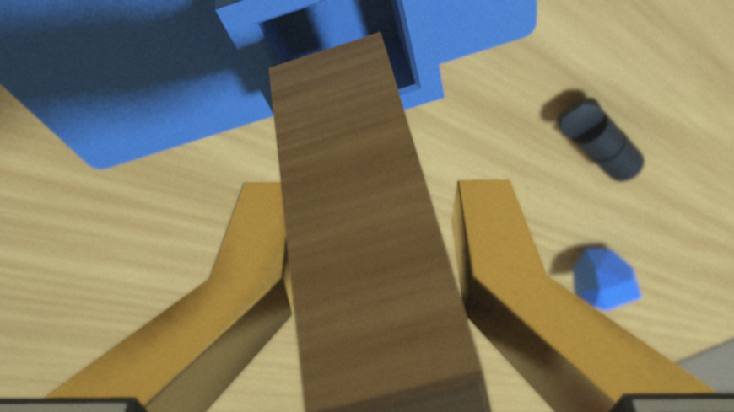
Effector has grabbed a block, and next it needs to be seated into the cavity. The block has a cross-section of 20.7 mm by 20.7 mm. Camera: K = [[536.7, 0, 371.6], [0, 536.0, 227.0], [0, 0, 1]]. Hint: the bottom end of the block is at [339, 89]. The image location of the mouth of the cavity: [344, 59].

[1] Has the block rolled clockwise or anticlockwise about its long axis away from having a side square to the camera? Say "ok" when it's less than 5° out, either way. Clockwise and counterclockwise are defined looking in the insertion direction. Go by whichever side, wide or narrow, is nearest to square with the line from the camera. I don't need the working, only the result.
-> anticlockwise
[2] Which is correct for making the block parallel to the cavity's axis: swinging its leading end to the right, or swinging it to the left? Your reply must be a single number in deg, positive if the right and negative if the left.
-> 0.0
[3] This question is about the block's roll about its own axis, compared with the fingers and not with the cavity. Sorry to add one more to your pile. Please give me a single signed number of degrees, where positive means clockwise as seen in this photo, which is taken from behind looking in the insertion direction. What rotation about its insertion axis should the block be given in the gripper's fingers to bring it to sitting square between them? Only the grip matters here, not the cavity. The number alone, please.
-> 12.9
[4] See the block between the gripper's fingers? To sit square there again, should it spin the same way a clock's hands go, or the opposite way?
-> It should spin the same way as a clock's hands, by 12.9°.
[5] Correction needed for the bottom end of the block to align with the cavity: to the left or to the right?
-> right
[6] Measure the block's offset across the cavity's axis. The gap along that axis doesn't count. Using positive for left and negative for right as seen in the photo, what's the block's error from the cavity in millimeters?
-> +2.1 mm
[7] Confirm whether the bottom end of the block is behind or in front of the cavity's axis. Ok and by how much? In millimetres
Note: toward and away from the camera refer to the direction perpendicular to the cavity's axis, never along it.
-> behind, 0.4 mm
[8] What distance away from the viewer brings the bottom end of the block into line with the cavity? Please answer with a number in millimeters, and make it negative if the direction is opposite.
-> -0.4
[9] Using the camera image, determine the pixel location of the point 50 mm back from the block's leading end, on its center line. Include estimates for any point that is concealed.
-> [389, 325]
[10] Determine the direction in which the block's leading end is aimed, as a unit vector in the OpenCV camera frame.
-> [-0.17, -0.81, 0.56]
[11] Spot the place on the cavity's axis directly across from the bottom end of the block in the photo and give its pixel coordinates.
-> [350, 85]
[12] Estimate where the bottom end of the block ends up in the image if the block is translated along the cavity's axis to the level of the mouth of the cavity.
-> [334, 63]
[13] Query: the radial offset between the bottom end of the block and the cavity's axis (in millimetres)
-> 2.2 mm
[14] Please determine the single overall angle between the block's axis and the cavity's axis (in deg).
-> 0.2°
